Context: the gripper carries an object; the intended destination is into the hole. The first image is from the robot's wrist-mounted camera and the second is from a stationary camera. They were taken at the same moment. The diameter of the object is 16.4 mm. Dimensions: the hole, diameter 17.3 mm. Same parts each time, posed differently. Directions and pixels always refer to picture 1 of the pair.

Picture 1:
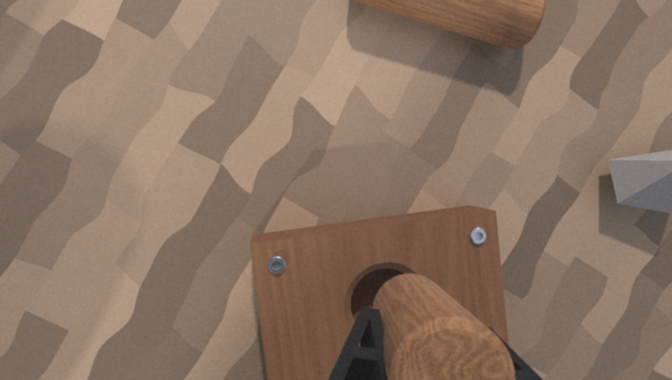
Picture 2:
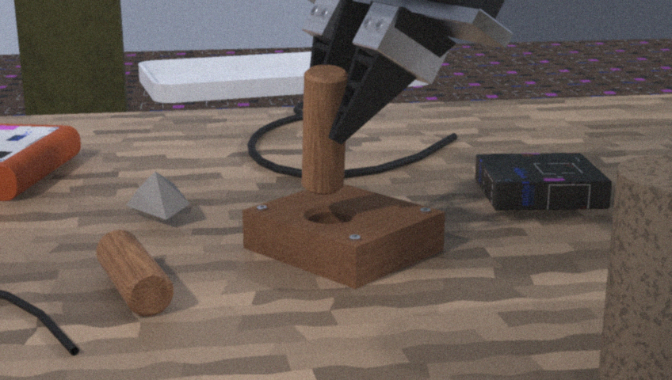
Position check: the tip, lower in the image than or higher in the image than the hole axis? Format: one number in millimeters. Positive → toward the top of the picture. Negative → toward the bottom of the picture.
+2

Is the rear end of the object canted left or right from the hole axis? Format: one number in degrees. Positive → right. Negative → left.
-9

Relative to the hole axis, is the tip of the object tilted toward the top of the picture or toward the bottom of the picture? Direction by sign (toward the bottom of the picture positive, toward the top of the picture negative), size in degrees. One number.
+5

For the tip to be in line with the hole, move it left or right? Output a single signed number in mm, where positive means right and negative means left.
-2

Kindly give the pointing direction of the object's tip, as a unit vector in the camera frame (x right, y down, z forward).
[0.02, 0.04, 1.00]

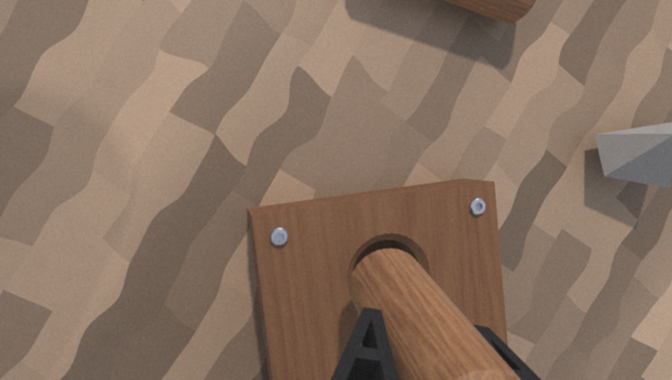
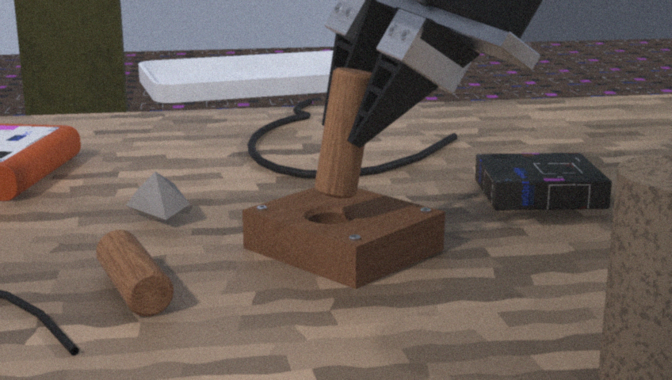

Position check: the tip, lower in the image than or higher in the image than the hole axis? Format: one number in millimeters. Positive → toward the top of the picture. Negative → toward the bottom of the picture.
+2

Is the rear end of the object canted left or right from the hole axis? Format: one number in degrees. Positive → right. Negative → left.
-3

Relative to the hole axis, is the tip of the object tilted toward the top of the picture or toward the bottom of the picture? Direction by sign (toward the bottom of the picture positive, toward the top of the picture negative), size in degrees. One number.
-10

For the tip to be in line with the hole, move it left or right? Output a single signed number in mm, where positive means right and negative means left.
+5

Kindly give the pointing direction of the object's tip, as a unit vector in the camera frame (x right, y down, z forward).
[-0.18, -0.24, 0.95]

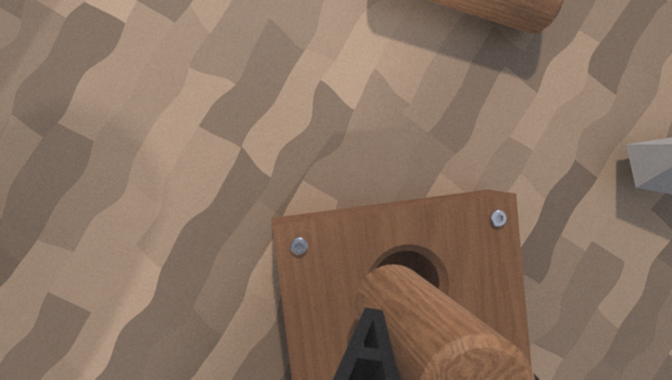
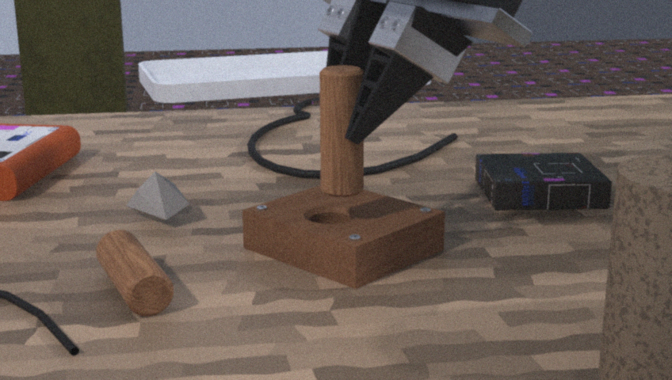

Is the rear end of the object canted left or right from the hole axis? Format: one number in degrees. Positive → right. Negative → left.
0

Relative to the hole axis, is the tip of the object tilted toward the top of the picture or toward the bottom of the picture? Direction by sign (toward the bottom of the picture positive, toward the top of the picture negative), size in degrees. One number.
0

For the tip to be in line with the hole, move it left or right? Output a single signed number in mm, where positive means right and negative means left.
+7

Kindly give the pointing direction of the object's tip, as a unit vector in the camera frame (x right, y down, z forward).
[-0.14, -0.06, 0.99]

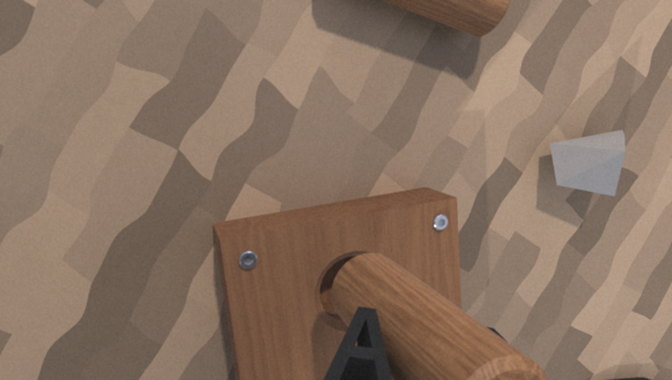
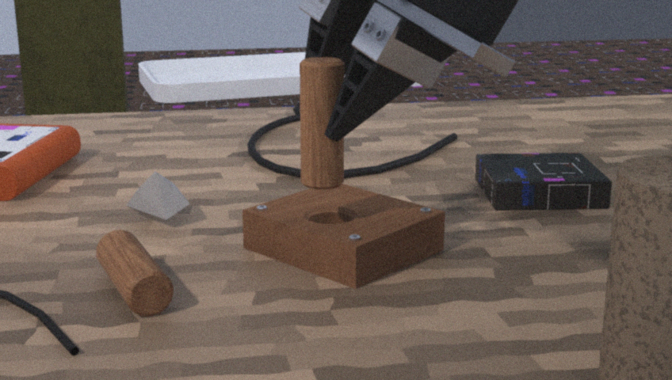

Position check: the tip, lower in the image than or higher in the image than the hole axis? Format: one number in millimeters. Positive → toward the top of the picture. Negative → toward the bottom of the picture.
+7

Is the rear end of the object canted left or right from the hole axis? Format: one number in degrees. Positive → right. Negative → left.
+1

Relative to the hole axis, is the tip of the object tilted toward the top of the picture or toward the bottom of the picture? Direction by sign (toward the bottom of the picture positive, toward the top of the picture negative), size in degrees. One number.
-1

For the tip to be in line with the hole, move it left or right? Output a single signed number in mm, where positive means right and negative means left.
+3

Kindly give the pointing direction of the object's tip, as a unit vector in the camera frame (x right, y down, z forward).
[-0.34, -0.19, 0.92]

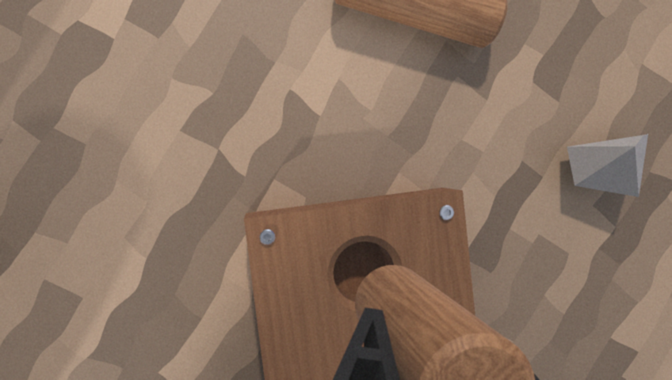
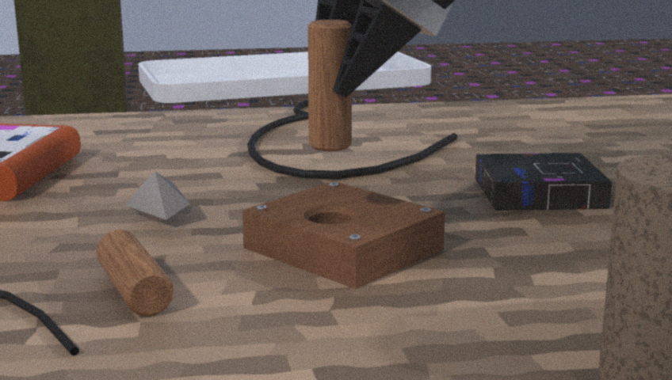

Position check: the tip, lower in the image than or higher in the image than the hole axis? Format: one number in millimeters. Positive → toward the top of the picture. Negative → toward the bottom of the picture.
0

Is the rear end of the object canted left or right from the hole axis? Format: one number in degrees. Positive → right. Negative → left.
0

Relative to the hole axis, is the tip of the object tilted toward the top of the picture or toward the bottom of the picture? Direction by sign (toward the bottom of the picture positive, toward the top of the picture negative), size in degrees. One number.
0

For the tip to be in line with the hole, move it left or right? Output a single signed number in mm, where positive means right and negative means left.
0

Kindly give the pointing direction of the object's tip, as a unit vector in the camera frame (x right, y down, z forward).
[-0.14, -0.05, 0.99]
